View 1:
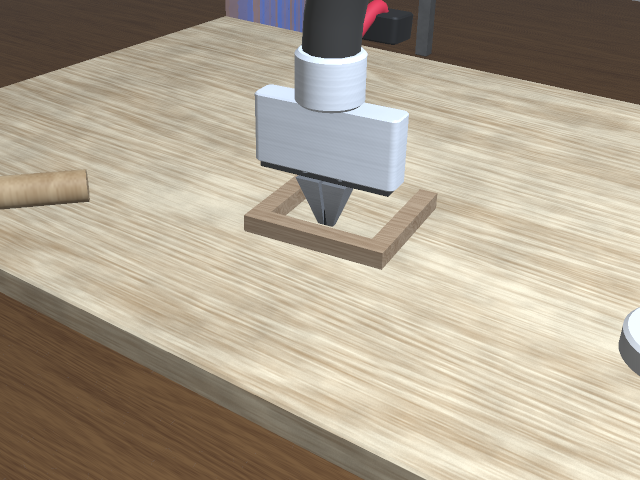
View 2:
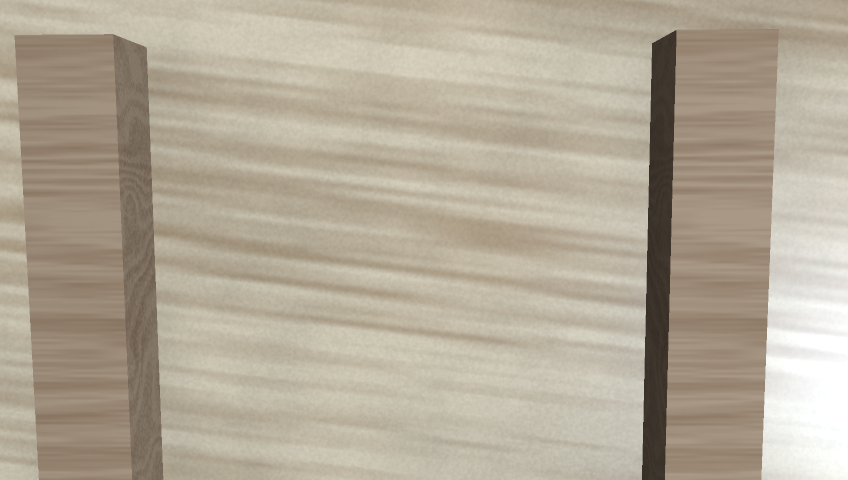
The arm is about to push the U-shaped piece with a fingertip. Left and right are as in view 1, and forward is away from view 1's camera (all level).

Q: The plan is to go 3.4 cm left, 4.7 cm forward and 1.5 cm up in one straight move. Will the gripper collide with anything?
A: No
